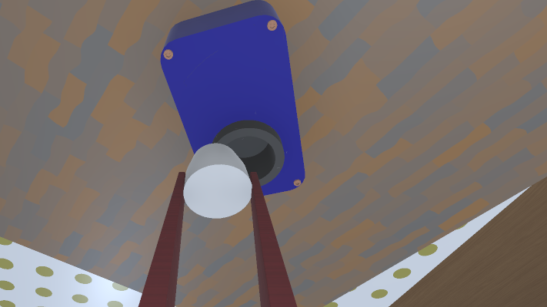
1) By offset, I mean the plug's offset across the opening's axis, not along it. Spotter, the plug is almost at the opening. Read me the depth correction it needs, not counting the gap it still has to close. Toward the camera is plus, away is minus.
-7 mm
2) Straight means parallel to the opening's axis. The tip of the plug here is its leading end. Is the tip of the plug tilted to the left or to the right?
The tip is tilted to the left.
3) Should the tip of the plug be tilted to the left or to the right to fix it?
The tip should be tilted to the right.
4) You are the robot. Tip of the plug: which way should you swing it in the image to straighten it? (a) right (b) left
a
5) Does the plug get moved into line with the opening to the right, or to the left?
right
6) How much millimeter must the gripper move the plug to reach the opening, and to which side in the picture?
18 mm to the right
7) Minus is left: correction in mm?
18 mm
